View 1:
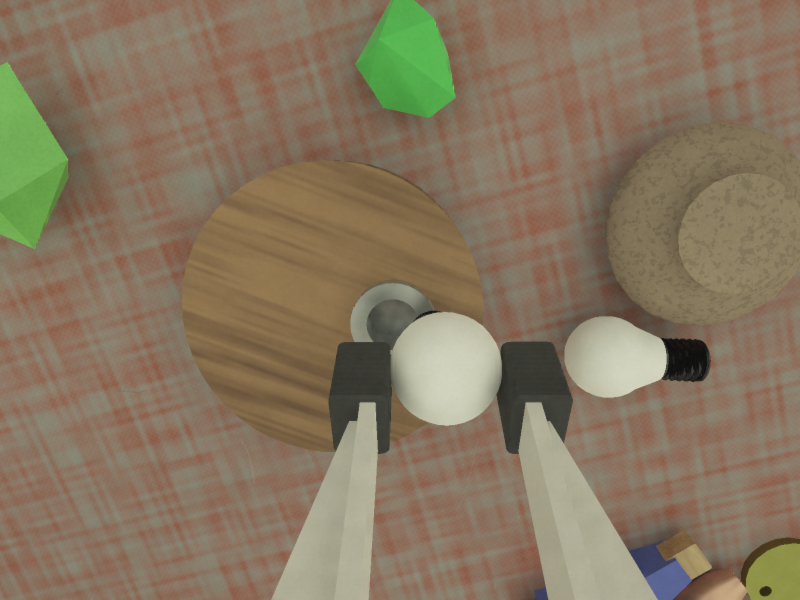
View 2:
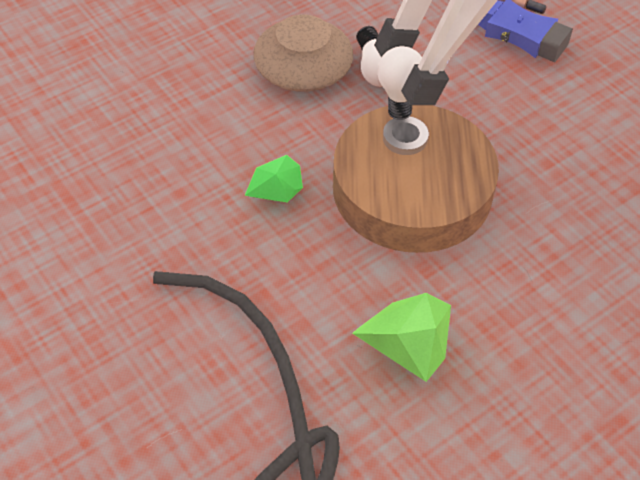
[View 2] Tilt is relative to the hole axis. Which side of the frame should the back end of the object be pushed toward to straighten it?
Right
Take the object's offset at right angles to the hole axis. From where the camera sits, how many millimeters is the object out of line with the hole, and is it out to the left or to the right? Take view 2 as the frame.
3.9 mm, to the left
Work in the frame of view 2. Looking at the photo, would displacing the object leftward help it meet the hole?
No
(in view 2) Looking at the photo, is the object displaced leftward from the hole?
Yes
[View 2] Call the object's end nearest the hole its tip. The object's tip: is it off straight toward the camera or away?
Toward, by 2°.
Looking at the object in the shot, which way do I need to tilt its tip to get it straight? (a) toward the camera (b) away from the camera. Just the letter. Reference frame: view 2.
b
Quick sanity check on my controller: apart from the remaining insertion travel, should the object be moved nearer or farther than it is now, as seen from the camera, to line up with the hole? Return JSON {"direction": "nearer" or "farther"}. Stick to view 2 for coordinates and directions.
{"direction": "nearer"}
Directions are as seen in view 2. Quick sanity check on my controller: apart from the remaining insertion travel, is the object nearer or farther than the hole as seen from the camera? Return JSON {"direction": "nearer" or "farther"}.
{"direction": "farther"}
